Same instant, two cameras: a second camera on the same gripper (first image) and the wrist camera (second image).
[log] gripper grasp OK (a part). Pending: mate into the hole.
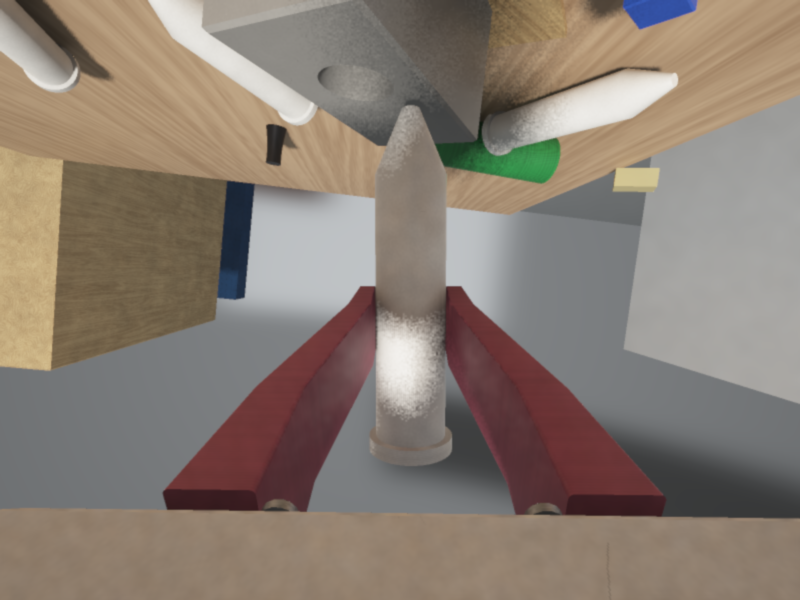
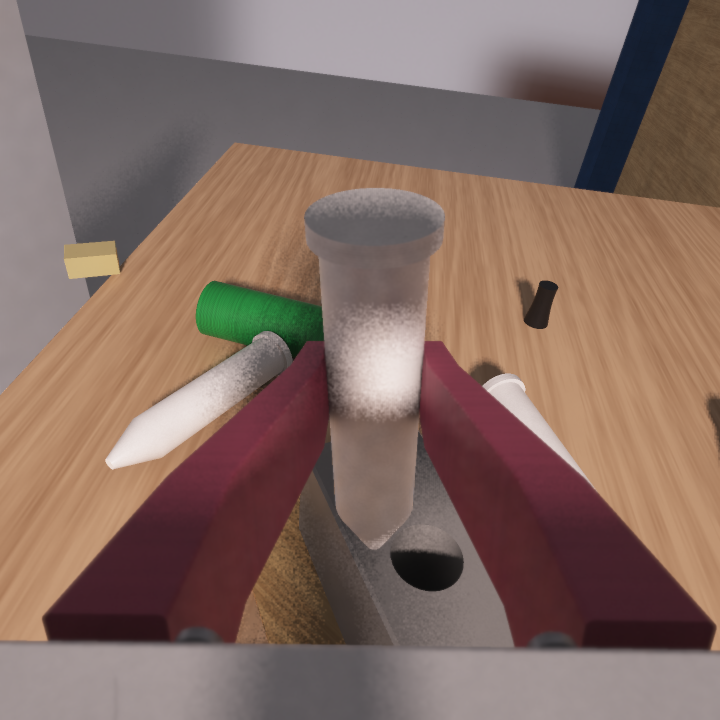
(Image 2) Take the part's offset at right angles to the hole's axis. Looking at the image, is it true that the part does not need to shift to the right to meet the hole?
No

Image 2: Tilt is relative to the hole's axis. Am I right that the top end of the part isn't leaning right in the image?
Yes

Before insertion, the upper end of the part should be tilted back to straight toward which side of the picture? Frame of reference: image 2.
Right
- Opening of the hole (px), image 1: (356, 84)
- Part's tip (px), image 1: (410, 108)
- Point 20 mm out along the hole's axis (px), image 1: (350, 141)
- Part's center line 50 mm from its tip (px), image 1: (410, 249)
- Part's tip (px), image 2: (374, 541)
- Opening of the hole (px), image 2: (427, 556)
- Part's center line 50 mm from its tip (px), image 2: (374, 445)
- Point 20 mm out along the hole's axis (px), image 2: (436, 524)
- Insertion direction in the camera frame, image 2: [-0.09, 0.78, 0.62]
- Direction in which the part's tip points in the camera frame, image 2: [0.02, 0.79, 0.62]
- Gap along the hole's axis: 0.64 cm
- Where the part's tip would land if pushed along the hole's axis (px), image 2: (372, 551)
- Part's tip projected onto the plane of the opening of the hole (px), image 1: (412, 90)
